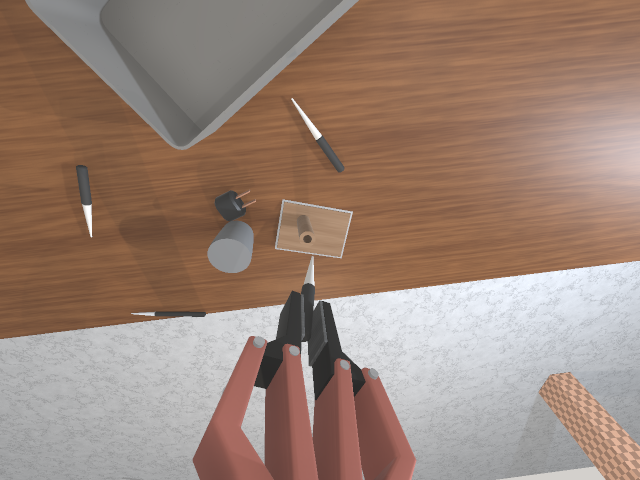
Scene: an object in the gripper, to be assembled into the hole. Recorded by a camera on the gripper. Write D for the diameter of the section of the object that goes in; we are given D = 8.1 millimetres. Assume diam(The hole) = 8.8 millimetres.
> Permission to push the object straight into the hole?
No. Swing the object's back end 10° right and 3° towards the camera, pivoting on its leading end. Shift the object 0.7 mm left and 0.9 mm towards the camera. Then guide it straight in.

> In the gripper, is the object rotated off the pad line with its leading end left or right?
right

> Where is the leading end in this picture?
(312, 257)

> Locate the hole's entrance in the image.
(307, 239)

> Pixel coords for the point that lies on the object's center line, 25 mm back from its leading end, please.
(310, 272)

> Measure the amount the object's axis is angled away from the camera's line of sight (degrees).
28

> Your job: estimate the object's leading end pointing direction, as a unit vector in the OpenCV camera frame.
[0.03, -0.41, 0.91]

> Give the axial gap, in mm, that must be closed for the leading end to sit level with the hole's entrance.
Can't tell exactly from this far: about 39 to 66 mm. A closer look would help.

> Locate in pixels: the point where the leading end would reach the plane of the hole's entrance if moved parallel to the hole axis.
(308, 239)
